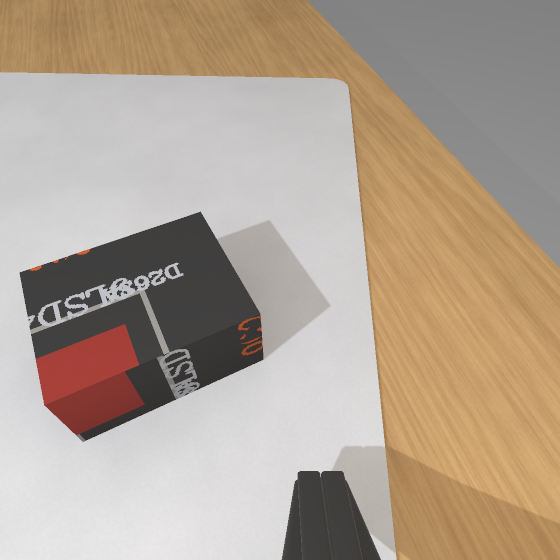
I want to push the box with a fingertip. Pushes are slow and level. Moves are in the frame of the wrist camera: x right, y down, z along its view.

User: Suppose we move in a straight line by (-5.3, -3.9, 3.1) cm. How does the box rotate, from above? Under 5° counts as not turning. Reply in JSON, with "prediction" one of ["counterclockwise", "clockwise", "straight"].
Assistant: {"prediction": "straight"}
